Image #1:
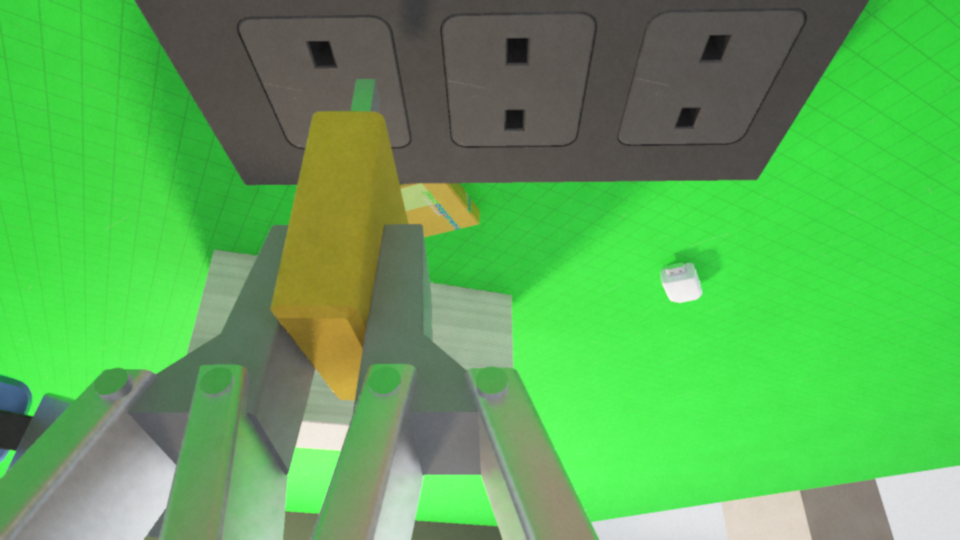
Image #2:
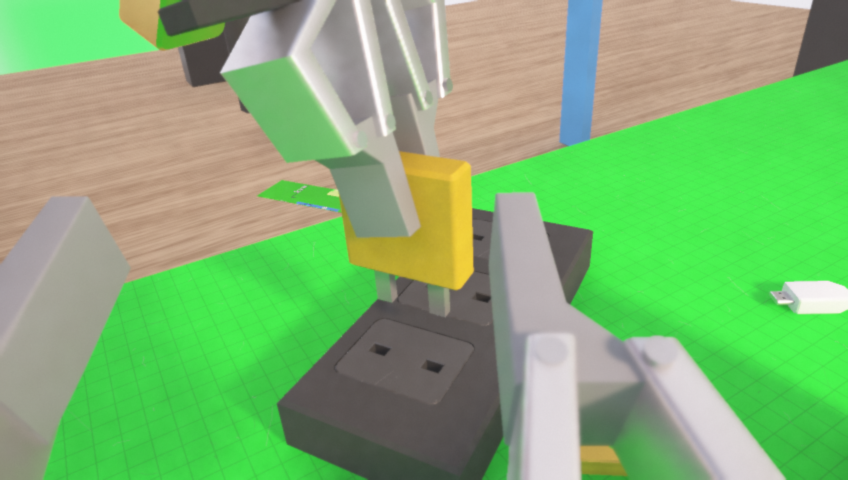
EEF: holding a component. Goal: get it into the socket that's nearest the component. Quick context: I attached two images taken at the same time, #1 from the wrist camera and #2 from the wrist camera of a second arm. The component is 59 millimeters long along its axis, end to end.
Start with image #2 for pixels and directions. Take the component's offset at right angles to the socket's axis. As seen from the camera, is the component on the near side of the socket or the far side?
far
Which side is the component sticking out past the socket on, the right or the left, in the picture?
right
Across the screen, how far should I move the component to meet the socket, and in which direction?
4.5 mm to the left
